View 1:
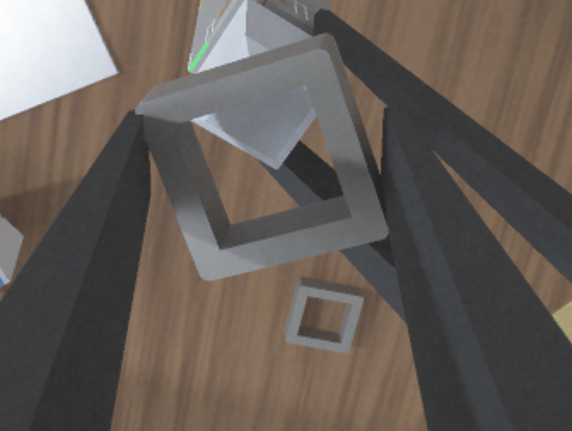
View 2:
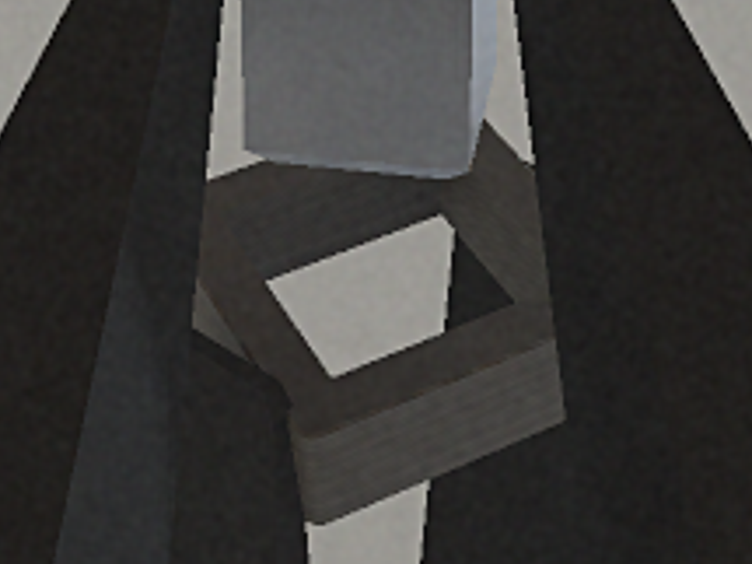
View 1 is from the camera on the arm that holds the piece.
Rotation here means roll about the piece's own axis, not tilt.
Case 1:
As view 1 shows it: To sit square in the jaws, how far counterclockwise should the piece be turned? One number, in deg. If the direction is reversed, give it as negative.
-19

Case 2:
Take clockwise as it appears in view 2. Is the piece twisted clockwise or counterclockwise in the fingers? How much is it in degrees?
19° clockwise

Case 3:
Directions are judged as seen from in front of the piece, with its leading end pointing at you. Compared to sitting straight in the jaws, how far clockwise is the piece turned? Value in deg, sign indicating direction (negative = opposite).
+19

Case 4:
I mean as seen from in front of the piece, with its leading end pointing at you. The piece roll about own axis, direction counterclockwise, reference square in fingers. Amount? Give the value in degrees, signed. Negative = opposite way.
-19
